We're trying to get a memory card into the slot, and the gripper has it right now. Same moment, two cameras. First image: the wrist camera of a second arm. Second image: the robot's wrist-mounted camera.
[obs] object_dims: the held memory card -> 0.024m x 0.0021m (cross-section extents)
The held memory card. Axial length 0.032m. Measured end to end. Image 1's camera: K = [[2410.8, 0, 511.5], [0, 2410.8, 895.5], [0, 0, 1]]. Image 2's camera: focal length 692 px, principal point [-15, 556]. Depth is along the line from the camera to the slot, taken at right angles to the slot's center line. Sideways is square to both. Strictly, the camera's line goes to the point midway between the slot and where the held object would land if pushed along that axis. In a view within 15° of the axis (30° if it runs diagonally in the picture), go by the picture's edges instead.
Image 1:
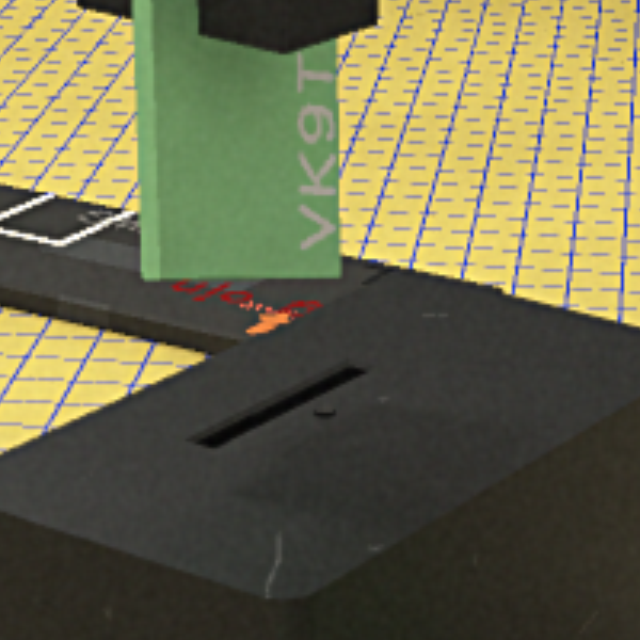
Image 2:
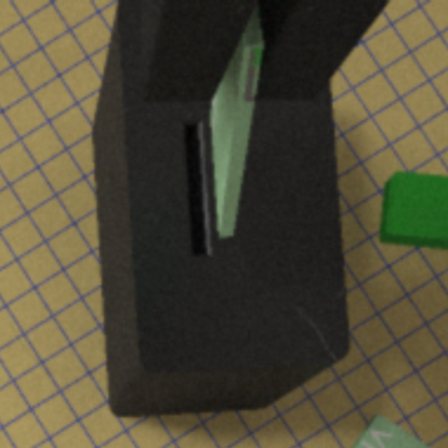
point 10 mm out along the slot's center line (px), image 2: [213, 154]
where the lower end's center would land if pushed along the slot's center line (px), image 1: [248, 419]
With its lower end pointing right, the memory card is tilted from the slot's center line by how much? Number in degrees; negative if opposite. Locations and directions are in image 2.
17
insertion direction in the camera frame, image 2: [0.02, 0.03, 1.00]
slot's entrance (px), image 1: [284, 401]
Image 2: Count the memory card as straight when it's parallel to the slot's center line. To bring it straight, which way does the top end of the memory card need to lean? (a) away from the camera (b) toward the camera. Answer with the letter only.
b
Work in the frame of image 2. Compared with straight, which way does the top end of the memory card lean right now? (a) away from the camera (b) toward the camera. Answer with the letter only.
a
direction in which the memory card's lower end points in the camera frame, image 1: [0.00, 0.97, 0.26]
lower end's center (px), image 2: [221, 175]
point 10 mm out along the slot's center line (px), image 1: [282, 296]
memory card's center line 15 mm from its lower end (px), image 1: [241, 99]
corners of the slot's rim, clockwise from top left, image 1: [190, 439], [349, 361], [371, 367], [213, 446]
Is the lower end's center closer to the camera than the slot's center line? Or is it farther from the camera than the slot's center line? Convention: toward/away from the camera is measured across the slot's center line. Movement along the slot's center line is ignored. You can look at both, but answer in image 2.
closer
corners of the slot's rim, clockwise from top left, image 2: [185, 123], [199, 122], [208, 253], [194, 254]
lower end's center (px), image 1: [245, 279]
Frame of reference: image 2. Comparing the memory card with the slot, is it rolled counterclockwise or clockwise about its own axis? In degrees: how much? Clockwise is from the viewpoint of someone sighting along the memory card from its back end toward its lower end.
clockwise, 3°
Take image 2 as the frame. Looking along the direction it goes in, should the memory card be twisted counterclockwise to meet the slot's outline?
Yes.
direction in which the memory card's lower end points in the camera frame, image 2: [0.23, 0.26, 0.94]
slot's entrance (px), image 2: [196, 188]
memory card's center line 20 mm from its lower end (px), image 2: [235, 62]
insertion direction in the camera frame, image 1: [-0.04, 0.84, 0.55]
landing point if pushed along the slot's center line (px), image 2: [198, 217]
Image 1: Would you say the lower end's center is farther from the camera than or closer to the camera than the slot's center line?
closer
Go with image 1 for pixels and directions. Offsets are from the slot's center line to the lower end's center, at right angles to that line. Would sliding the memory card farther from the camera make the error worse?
No
